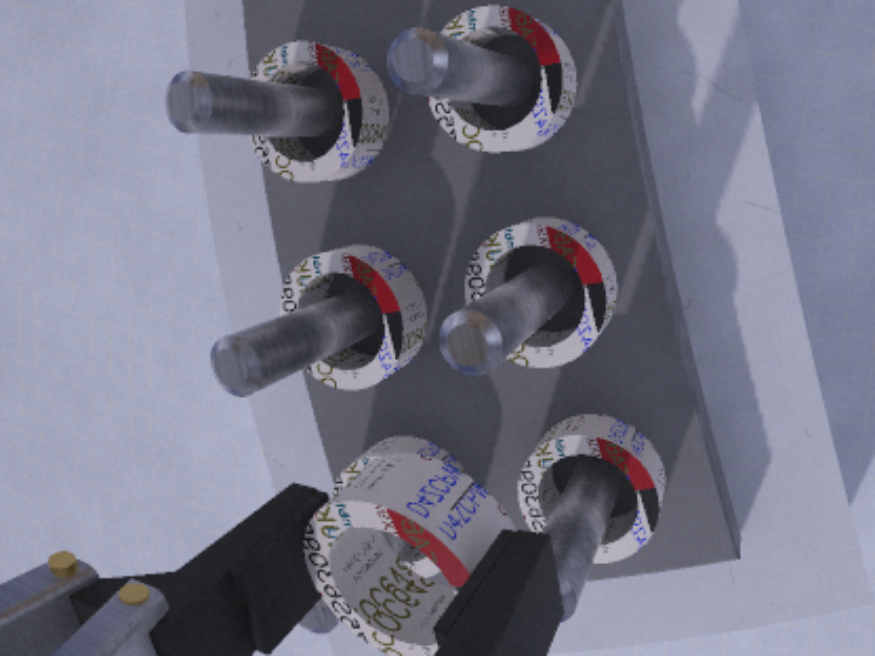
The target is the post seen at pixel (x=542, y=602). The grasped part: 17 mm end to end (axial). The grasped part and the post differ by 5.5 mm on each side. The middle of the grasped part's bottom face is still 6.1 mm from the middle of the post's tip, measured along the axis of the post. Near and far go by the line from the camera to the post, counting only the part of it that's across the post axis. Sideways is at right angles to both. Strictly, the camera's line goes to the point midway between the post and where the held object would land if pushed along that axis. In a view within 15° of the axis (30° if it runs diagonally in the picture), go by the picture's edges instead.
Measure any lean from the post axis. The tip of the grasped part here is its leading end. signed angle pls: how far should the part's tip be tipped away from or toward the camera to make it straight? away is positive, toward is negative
+13°

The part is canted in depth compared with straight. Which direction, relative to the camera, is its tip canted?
Toward the camera

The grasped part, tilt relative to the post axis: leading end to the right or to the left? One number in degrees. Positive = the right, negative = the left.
2

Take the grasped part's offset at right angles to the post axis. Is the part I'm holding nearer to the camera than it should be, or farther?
It's nearer than it should be.

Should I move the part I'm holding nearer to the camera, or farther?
I should move it farther.
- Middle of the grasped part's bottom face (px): (436, 534)
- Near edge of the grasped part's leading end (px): (467, 474)
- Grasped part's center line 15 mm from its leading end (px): (396, 583)
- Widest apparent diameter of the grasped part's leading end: 195 px
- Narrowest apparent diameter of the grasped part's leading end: 126 px
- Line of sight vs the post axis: 31°
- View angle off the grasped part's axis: 44°
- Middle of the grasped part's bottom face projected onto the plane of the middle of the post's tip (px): (446, 521)
